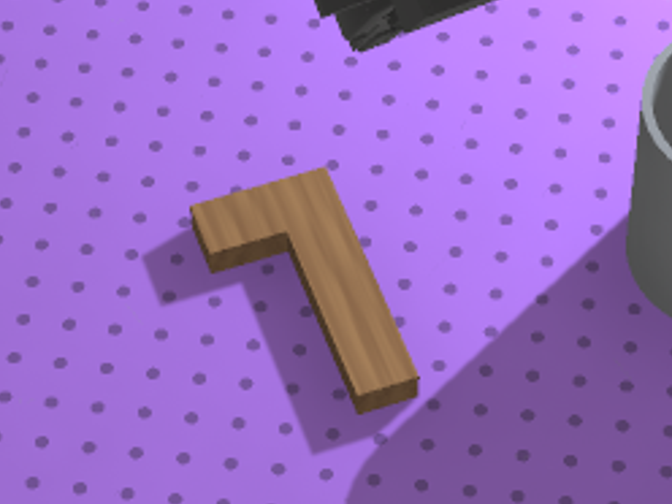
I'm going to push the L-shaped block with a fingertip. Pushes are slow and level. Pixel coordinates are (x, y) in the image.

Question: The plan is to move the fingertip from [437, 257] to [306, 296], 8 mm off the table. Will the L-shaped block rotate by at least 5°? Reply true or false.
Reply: true
